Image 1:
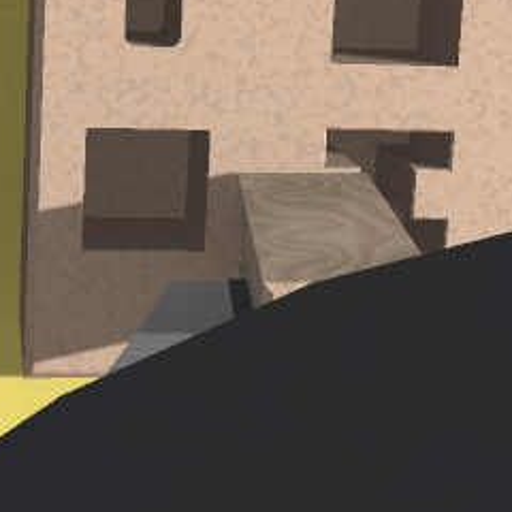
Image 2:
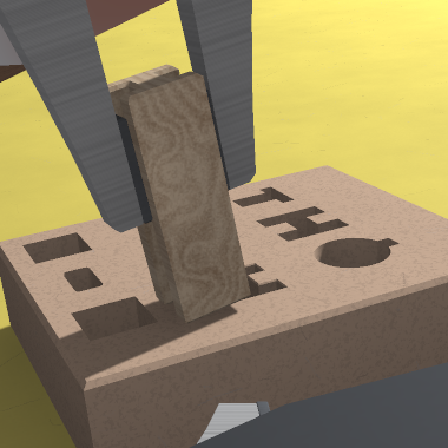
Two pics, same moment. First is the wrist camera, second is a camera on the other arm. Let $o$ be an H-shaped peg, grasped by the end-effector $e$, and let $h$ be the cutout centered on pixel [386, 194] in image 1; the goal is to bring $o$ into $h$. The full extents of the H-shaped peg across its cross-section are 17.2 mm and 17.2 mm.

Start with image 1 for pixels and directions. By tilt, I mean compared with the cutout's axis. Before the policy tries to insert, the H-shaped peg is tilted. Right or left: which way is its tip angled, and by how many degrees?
Right, 7 degrees
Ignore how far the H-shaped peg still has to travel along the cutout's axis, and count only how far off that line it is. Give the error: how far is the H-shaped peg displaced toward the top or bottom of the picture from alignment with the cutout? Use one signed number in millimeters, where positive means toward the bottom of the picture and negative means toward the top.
+5 mm
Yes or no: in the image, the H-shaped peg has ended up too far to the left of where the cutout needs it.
Yes
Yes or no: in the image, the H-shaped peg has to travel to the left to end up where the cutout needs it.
No
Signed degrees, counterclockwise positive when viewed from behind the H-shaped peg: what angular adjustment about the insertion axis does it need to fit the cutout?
-3
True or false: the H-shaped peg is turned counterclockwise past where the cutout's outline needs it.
True
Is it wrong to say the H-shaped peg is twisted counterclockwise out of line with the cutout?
No
